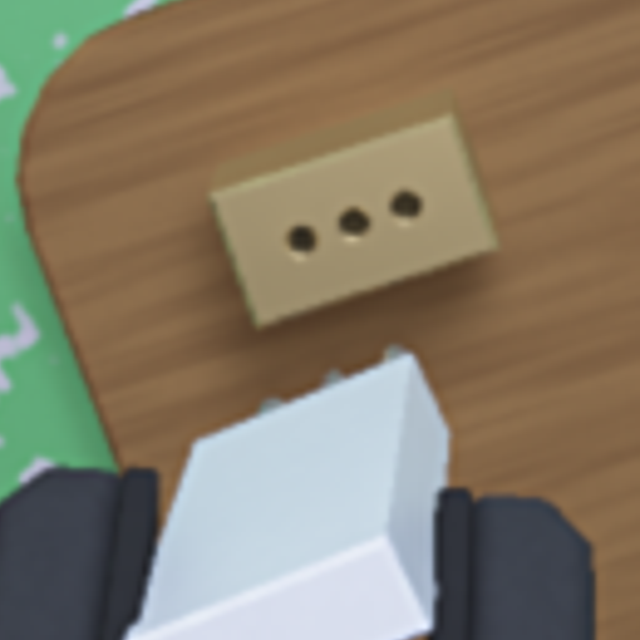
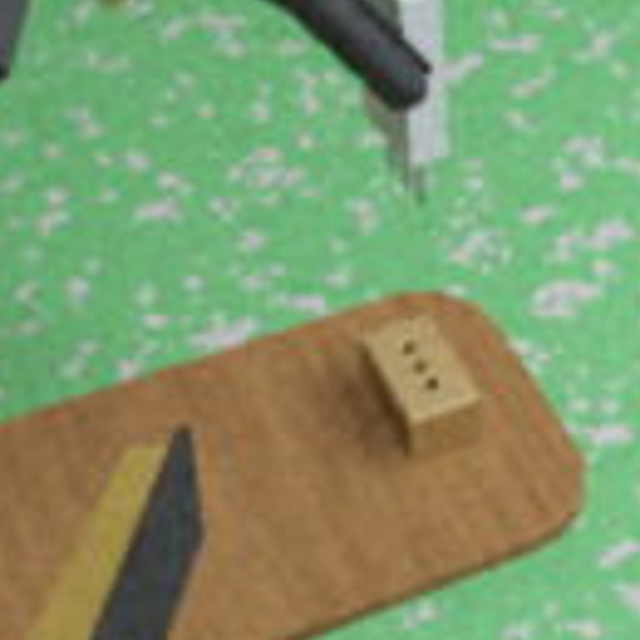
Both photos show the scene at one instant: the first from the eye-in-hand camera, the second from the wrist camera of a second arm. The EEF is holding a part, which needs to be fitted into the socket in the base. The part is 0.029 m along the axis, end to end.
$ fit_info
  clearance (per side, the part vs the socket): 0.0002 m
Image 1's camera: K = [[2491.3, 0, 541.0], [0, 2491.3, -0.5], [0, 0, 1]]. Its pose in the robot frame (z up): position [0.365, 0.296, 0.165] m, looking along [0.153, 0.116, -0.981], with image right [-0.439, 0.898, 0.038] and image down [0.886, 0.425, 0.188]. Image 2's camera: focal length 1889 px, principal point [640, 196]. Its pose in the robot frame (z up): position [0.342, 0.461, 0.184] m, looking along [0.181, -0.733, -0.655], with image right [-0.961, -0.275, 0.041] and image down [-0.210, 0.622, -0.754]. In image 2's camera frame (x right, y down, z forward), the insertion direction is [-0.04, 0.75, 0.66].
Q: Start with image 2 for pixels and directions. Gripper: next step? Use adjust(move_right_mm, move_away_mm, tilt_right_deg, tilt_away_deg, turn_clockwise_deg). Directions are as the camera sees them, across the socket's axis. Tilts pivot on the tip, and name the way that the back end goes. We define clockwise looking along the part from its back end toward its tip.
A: adjust(0.1, 0.1, 1, -2, 5)
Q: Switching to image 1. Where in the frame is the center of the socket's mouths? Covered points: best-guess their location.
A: [353, 224]
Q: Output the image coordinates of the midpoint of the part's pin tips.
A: [334, 384]
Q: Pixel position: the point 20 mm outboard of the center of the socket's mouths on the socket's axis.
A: [340, 324]
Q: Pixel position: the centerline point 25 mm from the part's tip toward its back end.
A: [287, 593]
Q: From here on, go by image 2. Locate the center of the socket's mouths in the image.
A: [418, 365]
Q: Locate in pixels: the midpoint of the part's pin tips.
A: [408, 186]
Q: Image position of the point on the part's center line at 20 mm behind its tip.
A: [398, 41]
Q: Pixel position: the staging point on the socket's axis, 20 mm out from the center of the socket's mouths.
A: [412, 247]
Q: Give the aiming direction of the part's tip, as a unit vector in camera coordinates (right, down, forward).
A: [-0.02, 0.78, 0.63]
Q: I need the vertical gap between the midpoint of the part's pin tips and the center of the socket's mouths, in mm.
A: 29.6 mm
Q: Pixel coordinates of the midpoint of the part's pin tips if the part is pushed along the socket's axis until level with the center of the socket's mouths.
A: [417, 365]
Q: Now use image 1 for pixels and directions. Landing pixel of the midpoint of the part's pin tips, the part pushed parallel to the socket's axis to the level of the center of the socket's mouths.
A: [355, 225]
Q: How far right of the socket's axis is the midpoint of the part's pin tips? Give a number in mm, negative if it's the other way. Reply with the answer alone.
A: 0.1
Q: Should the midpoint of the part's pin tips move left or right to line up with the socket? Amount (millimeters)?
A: left, 0.1 mm
